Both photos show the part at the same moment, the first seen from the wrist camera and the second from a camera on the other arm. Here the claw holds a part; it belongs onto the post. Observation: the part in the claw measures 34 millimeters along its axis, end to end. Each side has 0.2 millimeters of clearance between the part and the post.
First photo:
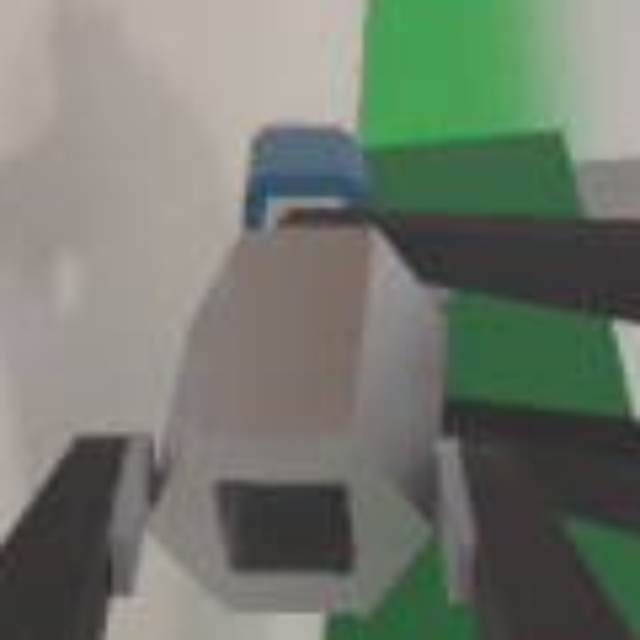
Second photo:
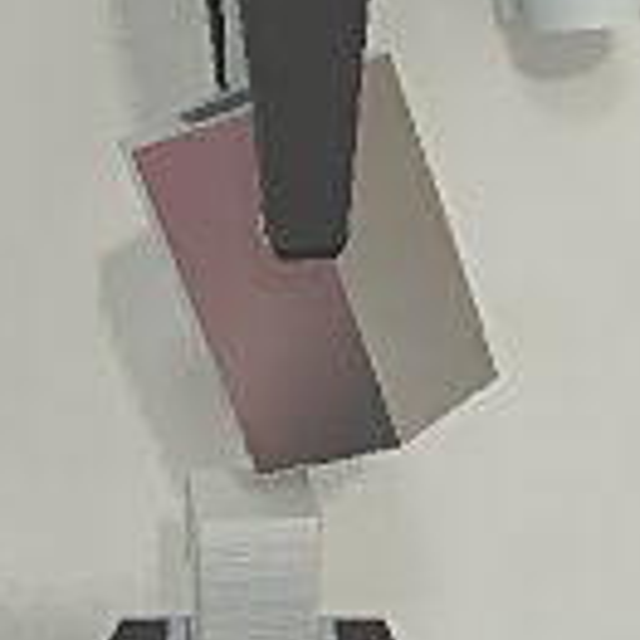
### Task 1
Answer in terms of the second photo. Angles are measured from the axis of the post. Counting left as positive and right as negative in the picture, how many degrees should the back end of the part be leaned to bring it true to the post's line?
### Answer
-21°
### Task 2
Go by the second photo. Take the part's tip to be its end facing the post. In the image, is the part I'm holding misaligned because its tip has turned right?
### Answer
Yes
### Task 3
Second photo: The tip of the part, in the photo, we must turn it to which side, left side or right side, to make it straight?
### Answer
left
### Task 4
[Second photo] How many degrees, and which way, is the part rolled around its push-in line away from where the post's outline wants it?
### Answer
5° counterclockwise.
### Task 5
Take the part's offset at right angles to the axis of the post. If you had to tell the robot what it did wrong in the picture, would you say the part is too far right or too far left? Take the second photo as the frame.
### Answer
I'd say it's too far right.
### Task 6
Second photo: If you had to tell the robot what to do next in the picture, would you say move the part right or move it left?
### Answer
I'd say move it left.
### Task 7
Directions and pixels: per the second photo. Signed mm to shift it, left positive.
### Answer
10.9 mm
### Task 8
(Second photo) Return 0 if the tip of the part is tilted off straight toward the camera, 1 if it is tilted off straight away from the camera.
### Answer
0
